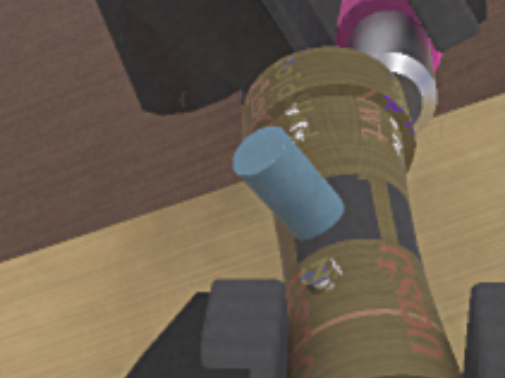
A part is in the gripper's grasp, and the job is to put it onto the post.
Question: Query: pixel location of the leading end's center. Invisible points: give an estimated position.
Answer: (323, 113)

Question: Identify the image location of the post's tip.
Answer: (388, 103)

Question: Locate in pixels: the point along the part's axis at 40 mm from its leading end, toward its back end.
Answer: (368, 358)

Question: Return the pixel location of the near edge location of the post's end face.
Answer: (391, 71)

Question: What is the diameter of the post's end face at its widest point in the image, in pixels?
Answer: 68 px

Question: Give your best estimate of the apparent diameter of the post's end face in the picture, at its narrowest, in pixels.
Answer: 63 px

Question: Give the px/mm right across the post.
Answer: 7.4

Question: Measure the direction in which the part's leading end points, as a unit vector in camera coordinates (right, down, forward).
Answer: [-0.12, -0.63, 0.77]

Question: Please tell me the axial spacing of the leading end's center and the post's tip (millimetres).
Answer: 3.7 mm

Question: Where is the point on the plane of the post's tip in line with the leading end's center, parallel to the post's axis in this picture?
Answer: (325, 104)

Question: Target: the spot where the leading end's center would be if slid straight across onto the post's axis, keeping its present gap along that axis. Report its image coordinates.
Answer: (388, 113)

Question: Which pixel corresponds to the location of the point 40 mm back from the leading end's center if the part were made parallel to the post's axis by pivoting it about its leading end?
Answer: (298, 262)

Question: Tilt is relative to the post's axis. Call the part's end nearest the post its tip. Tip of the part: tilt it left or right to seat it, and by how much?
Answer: Right by 10.8°

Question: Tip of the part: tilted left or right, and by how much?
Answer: Left by 10.8°

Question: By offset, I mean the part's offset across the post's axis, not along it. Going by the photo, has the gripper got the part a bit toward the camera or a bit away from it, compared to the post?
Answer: A bit away from the camera, 0.8 mm.

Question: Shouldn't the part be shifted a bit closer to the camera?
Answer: Yes

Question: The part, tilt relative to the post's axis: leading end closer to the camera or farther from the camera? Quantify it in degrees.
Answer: Closer, 17.1°

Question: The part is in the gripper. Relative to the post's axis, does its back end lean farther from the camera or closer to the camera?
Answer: Farther
